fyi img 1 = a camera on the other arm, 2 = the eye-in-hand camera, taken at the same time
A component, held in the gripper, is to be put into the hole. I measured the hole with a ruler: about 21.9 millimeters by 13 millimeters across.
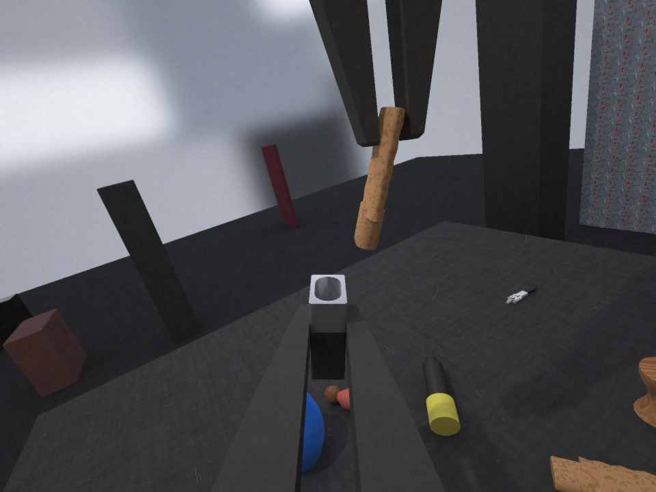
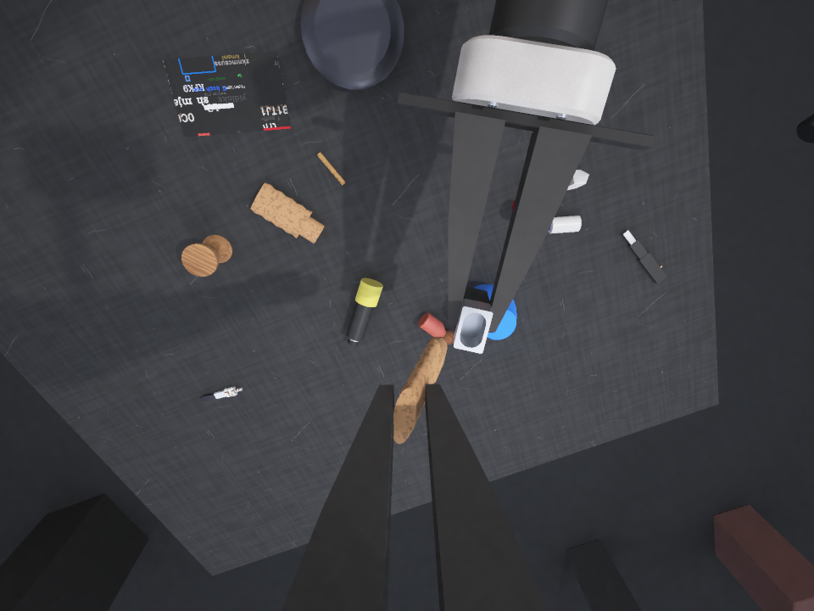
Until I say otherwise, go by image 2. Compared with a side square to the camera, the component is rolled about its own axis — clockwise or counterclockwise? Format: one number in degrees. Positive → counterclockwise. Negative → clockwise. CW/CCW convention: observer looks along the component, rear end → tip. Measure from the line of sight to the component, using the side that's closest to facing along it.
12

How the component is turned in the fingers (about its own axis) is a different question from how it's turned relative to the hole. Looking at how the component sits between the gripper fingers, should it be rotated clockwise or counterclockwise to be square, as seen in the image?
Counterclockwise

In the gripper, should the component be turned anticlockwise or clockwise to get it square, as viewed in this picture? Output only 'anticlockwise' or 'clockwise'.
anticlockwise

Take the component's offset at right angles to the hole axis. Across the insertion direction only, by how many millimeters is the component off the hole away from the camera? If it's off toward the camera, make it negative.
+5.9 mm

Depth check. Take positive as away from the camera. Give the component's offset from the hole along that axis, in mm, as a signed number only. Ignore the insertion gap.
+5.9

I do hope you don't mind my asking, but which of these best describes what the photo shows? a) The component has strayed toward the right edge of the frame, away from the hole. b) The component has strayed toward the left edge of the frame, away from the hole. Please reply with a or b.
b

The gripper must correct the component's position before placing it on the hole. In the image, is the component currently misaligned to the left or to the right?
To the left

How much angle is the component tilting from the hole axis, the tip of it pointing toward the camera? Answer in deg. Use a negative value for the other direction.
1

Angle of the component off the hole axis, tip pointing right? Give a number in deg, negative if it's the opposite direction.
9

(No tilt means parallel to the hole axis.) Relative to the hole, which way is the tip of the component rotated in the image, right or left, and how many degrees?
Right, 9 degrees

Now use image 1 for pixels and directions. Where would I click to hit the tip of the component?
(365, 242)

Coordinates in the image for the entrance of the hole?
(328, 288)

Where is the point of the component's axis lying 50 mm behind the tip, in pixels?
(387, 135)

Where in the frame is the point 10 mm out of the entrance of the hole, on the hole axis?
(328, 270)

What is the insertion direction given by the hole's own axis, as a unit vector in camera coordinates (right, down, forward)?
[0.00, 0.91, 0.42]

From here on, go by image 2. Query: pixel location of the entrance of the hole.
(472, 330)

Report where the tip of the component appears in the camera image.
(436, 352)

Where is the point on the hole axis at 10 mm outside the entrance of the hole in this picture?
(473, 336)

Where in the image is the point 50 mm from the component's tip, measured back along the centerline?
(411, 402)

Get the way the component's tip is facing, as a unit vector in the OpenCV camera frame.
[0.28, -0.30, 0.91]

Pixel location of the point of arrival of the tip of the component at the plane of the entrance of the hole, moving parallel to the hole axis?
(438, 338)

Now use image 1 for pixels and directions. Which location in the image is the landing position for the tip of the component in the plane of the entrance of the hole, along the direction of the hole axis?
(363, 278)

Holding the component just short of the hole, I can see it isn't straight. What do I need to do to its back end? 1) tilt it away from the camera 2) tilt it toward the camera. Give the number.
2
